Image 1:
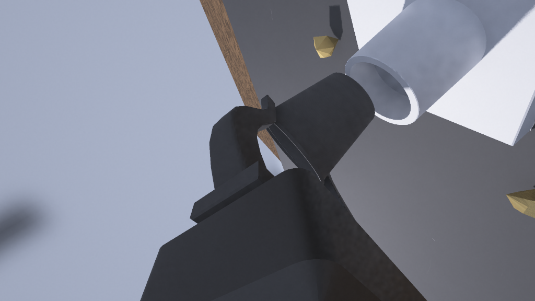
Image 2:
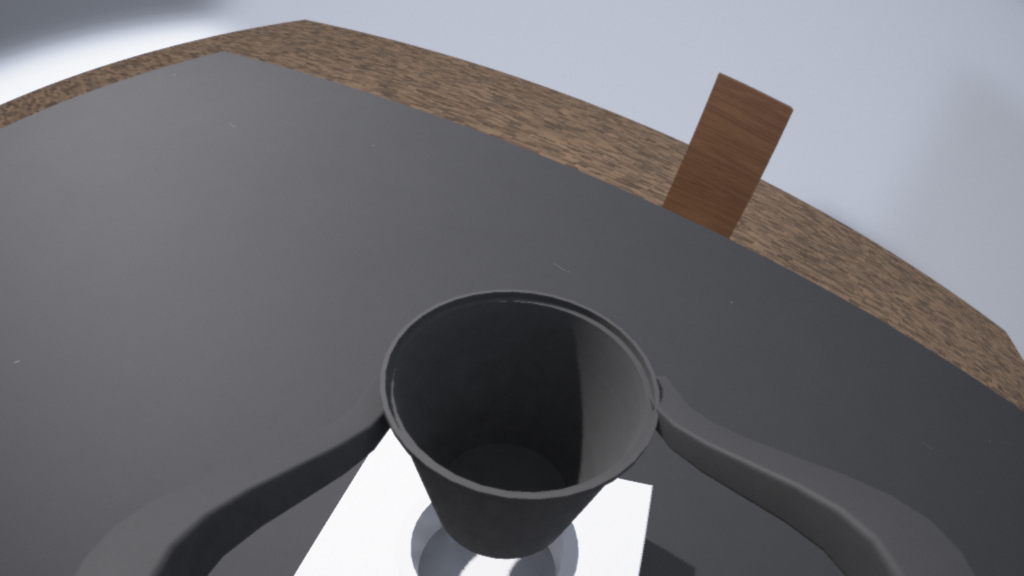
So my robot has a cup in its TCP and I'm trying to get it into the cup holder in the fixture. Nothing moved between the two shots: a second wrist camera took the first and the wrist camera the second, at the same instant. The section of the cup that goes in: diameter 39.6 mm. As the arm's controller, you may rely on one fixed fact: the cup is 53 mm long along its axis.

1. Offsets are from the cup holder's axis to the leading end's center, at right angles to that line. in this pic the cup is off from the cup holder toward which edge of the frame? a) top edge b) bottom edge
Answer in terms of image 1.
a

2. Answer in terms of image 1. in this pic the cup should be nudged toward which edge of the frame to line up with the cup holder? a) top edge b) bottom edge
b

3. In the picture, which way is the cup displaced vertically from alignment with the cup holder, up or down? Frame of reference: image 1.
Up

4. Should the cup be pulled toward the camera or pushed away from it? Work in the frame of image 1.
pulled

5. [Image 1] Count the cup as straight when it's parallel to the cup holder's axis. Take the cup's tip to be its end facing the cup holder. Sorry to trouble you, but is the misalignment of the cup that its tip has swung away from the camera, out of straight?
Yes

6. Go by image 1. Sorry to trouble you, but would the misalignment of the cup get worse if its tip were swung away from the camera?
Yes

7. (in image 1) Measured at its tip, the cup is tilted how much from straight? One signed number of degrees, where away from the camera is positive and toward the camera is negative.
+3°
